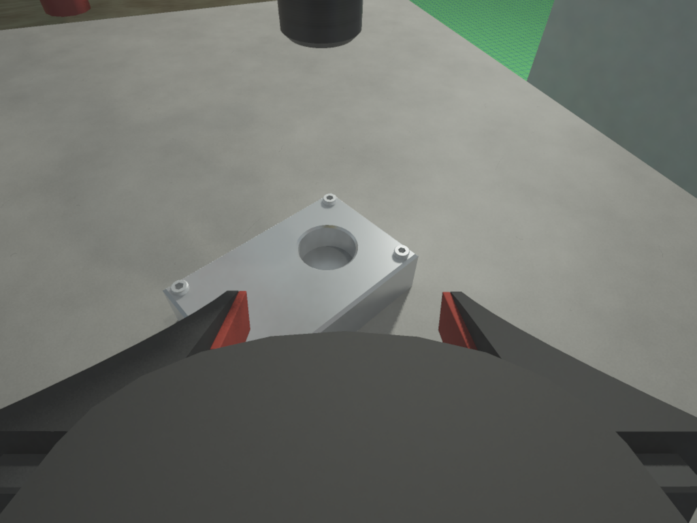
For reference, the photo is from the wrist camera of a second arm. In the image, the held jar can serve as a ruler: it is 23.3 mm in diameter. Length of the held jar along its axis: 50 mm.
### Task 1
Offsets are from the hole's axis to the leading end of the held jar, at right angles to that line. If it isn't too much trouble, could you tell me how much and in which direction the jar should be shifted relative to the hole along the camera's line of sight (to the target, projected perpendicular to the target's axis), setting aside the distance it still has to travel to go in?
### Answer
1.0 mm toward the camera

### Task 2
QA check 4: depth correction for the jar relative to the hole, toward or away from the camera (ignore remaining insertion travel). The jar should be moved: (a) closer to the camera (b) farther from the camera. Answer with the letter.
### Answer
a

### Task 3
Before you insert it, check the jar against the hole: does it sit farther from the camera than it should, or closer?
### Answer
Farther
